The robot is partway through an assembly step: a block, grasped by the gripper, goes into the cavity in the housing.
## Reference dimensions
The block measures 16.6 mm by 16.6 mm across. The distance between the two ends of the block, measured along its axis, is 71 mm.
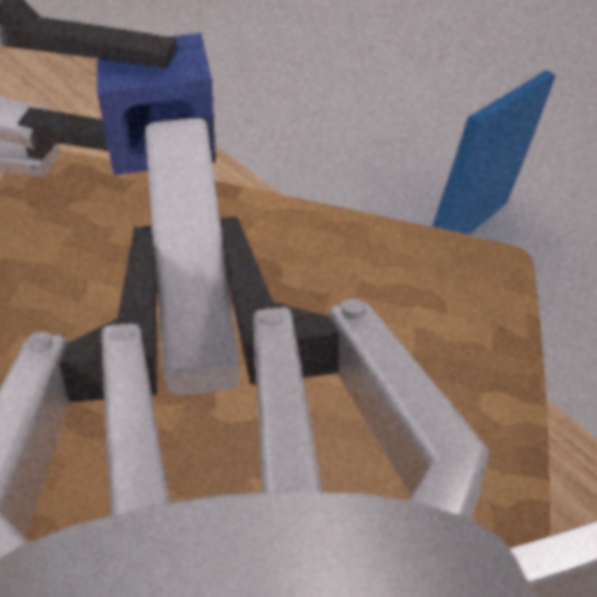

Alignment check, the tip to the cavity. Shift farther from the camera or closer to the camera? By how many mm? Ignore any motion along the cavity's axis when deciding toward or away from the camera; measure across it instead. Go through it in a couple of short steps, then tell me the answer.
Tip at [177, 138], cavity at [160, 129]
Gap along the axis ≈ 3.3 mm
Pushed straight in, it lands at [176, 130]
Its miss has a component of 3.2 px farther from the camera
Scale that way ≈ 2.66 px/mm
Offset = 3.2 / 2.66 = 1.2 mm
Answer: 1.2 mm closer
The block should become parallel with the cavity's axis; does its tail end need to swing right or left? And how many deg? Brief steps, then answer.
Tip at [177, 138]
50 mm back along its center line: [193, 297]
If it were straight, that would be at [198, 282]
The difference has a component of 7.0 px left
At about 4.27 px/mm, that's 7.0 / 4.27 = 1.6 mm
Its tail end leans asin(1.6 / 50) = 2° that way, so its tip points right
Answer: 2° right
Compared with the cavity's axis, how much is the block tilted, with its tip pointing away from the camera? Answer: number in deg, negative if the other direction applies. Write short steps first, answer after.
Tip at [177, 138]
50 mm back along its center line: [193, 297]
If it were straight, that would be at [198, 282]
The difference has a component of 15.9 px farther from the camera
At about 2.44 px/mm, that's 15.9 / 2.44 = 6.5 mm
Its tail end leans asin(6.5 / 50) = 7° that way, so its tip points closer to the camera
Answer: -7
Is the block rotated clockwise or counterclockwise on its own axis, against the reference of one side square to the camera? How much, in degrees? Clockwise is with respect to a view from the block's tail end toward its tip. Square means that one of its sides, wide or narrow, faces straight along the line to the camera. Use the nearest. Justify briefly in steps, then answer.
Across its tip, its midline runs from [150, 141] to [203, 135]
Square to the camera, that would run from [150, 141] to [203, 135]
So it's rolled about 0°
Answer: 0°
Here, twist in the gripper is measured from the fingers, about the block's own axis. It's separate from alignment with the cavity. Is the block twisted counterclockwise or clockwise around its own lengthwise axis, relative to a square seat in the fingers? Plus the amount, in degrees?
0°
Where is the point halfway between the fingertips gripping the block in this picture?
[187, 237]
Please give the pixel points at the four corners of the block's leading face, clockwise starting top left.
[147, 123], [203, 117], [204, 152], [153, 158]
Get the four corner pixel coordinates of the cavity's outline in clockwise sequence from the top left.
[124, 109], [189, 100], [193, 149], [132, 157]
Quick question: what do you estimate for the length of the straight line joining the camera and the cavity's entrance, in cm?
18.6 cm
